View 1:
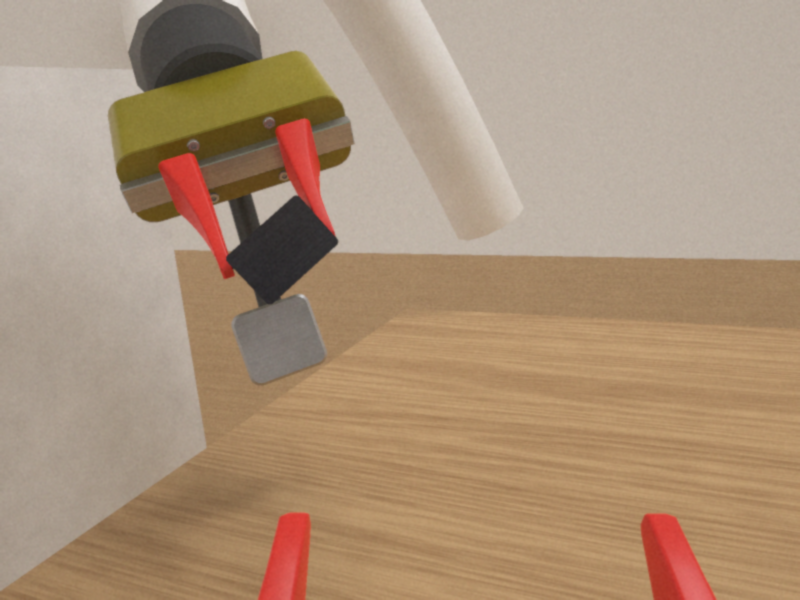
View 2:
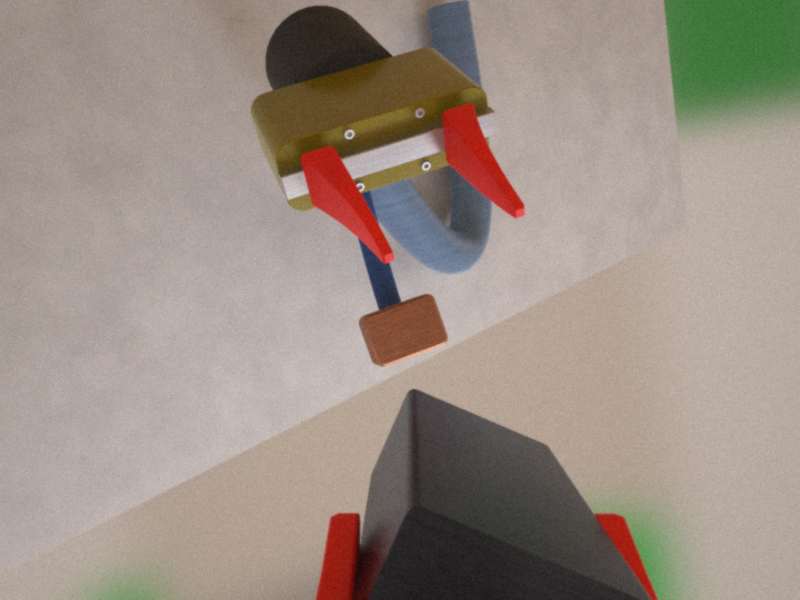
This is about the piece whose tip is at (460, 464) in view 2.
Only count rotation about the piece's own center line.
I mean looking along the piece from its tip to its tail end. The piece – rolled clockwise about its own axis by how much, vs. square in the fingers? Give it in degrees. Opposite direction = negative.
-23
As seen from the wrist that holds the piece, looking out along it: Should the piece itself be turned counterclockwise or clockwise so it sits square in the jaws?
Counterclockwise
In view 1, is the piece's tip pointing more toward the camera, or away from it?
Toward
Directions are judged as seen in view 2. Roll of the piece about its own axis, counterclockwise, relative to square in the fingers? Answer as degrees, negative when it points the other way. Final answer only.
-23
